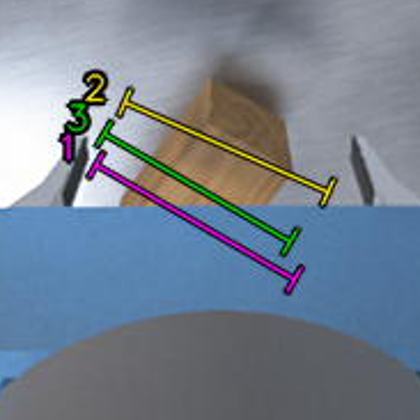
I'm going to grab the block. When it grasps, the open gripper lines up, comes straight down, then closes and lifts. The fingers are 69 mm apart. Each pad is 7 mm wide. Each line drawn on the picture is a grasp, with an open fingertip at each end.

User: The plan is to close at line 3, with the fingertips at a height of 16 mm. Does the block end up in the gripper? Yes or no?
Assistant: Yes
